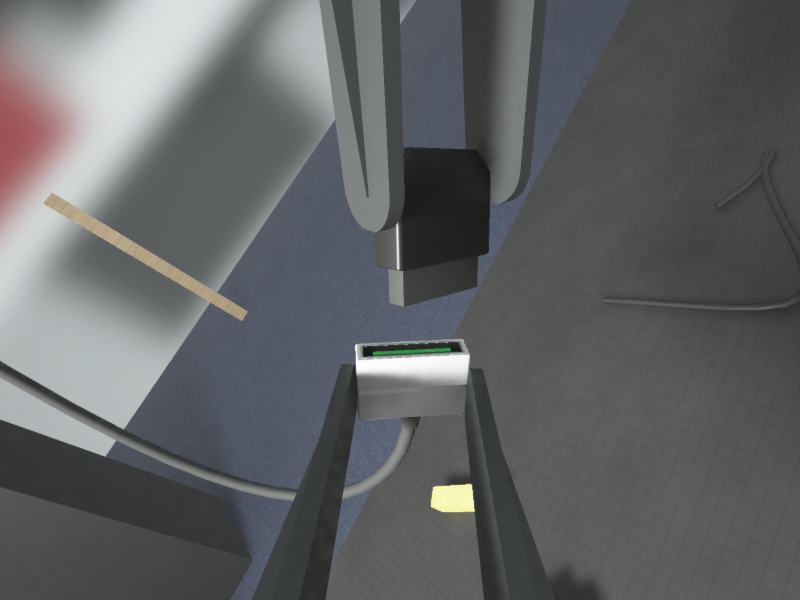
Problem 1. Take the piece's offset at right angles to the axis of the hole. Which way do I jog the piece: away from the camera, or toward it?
away
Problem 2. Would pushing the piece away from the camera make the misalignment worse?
No
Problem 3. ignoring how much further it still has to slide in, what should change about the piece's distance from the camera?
make it farther
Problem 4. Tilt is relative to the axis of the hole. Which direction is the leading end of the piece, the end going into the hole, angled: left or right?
right
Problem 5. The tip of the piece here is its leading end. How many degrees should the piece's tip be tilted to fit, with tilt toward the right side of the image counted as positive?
-3°
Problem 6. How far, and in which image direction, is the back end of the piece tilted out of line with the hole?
3° to the left
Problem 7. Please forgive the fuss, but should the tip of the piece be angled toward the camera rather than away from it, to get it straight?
No
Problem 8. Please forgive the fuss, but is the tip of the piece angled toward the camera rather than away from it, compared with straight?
Yes
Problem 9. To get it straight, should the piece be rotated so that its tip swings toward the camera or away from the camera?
Away from the camera
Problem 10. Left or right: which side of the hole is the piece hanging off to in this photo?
right
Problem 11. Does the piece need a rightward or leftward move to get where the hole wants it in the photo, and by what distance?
Leftward, 6.4 mm
